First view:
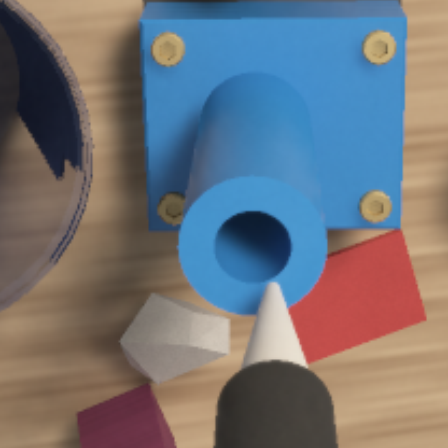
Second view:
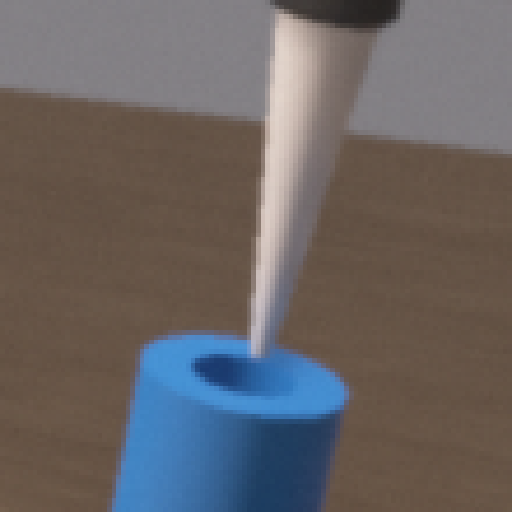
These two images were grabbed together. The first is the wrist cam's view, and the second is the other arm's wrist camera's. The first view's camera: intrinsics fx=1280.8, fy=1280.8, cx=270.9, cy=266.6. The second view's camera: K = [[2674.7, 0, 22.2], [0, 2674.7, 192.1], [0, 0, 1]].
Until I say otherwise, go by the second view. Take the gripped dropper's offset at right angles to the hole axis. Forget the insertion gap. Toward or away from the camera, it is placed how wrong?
Too far away from the camera
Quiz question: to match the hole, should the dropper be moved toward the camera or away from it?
Toward it
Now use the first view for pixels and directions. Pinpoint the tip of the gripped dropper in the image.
x=272, y=289
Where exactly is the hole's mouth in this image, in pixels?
x=252, y=247
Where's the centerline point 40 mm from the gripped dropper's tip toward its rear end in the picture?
x=275, y=413
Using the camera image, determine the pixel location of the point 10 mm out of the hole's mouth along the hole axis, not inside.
x=252, y=272
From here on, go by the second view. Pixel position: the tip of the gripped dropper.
x=260, y=354
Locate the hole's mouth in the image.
x=244, y=375
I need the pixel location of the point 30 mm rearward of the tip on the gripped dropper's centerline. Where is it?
x=313, y=92
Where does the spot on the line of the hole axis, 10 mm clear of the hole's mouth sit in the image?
x=261, y=288
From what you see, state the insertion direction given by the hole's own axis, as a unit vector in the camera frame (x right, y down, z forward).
[-0.16, 0.94, 0.29]
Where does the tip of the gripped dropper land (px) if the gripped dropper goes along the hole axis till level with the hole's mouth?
x=260, y=355
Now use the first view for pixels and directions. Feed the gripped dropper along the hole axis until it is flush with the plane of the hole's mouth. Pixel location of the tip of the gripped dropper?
x=272, y=288
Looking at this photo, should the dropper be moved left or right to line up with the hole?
It should be moved left.
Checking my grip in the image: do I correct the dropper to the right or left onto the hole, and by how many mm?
Left, 3.0 mm
